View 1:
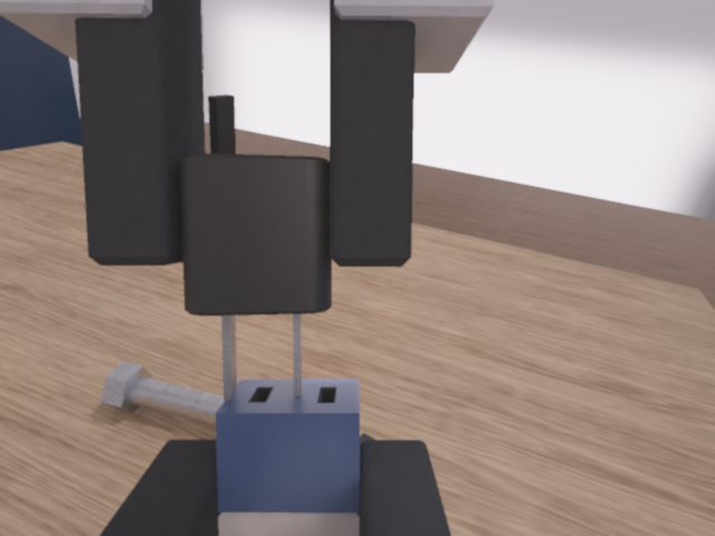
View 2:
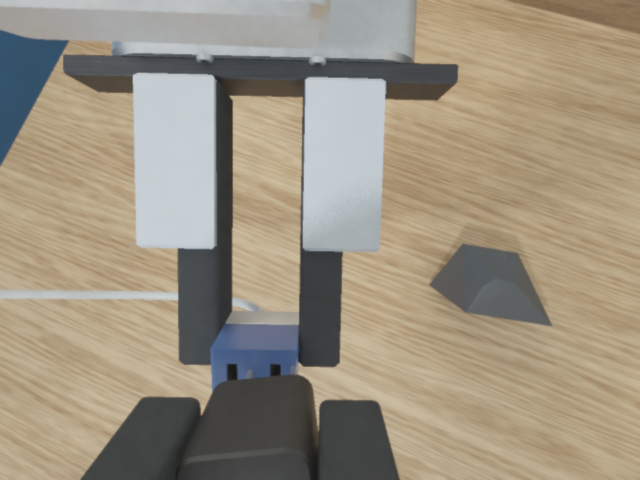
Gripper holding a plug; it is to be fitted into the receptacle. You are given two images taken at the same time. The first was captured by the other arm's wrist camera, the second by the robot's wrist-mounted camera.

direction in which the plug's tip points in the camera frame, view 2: [-0.01, -0.20, 0.98]
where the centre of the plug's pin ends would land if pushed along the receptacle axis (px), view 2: (273, 376)
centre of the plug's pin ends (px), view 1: (264, 393)
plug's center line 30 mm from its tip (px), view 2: (258, 450)
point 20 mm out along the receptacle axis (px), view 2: (240, 420)
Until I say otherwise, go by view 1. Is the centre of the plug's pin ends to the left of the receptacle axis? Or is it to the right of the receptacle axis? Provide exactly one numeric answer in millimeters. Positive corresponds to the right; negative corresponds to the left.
-5.7
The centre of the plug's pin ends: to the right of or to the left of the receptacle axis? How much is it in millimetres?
left, 5.7 mm
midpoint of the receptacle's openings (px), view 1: (294, 394)
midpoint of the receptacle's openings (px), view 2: (253, 376)
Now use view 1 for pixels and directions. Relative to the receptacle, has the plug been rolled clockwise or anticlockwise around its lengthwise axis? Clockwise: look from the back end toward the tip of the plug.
anticlockwise
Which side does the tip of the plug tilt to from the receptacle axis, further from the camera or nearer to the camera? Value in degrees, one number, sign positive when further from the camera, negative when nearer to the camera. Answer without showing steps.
0
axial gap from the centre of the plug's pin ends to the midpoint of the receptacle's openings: 0.2 mm
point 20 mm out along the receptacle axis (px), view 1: (293, 291)
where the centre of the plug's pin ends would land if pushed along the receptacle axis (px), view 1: (264, 394)
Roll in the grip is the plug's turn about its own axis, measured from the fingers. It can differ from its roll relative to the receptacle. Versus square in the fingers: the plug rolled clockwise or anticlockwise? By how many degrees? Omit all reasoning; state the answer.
anticlockwise, 7°
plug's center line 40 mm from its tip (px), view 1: (261, 183)
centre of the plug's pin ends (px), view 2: (273, 376)
